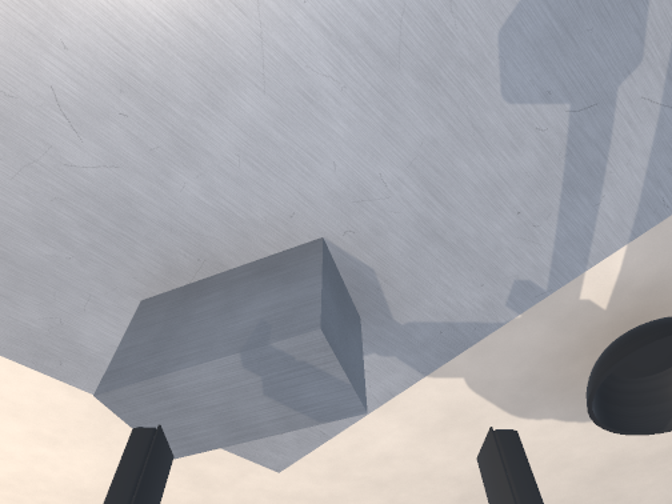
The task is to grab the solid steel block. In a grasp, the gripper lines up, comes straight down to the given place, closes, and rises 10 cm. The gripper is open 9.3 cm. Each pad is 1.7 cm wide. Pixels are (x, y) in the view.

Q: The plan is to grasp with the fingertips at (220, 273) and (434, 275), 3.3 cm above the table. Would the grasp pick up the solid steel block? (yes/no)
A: no
